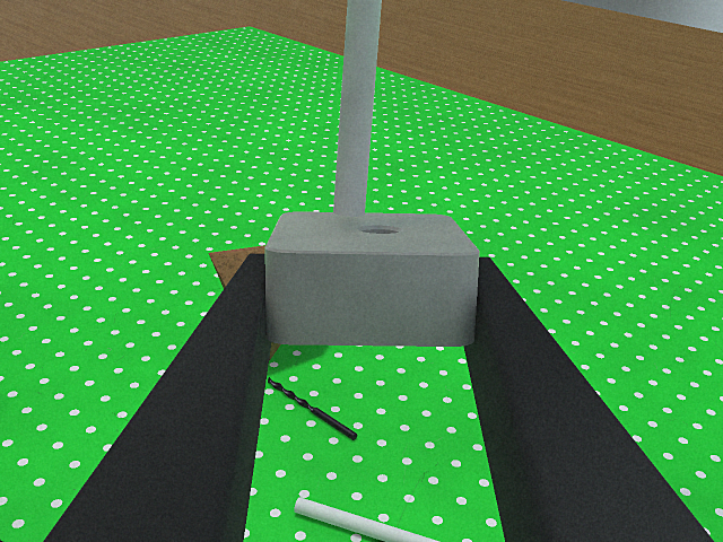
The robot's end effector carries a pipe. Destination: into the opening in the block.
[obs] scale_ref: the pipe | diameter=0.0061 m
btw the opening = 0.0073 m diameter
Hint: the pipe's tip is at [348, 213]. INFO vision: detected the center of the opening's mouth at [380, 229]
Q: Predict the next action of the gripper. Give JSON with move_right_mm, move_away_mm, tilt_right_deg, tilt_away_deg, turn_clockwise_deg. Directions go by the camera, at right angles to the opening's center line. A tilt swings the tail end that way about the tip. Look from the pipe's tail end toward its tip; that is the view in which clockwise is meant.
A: {"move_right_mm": 6.0, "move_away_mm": -3.1, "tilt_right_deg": -3, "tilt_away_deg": 2, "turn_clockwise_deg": 0}
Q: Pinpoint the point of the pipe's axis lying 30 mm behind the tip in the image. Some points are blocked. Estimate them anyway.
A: [360, 51]
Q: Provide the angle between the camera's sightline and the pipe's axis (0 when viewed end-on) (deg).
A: 78 degrees
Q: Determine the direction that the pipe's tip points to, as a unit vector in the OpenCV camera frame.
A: [-0.08, 0.96, 0.27]
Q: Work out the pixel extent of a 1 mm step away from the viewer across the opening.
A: 1.0
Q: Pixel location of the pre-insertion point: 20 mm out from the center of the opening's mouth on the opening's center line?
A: [383, 121]
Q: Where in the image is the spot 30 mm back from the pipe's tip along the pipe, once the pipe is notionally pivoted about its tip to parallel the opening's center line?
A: [351, 50]
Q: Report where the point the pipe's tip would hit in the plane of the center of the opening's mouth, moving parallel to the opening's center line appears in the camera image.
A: [348, 225]
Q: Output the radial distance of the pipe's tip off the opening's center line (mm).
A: 7 mm
